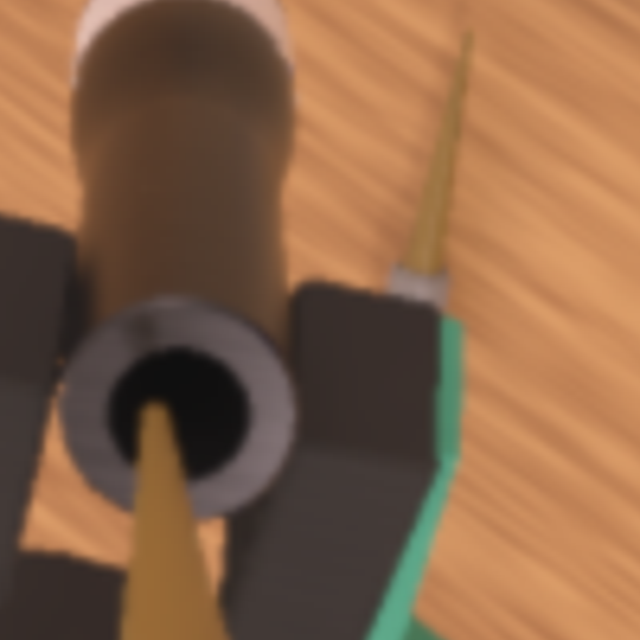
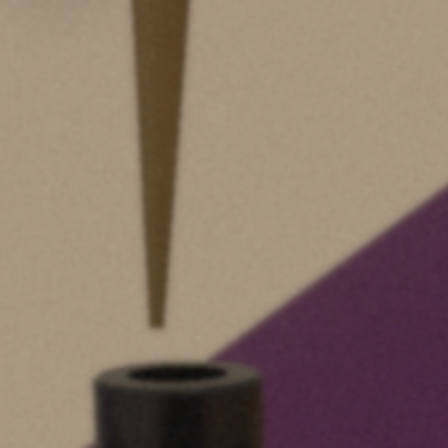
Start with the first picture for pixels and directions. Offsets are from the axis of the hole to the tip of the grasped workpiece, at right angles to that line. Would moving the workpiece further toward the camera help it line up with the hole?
No
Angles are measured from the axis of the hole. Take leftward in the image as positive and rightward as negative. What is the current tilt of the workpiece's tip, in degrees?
2°
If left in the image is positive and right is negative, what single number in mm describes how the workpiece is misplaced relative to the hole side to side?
+1 mm
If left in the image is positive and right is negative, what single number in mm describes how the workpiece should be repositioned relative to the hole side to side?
-1 mm
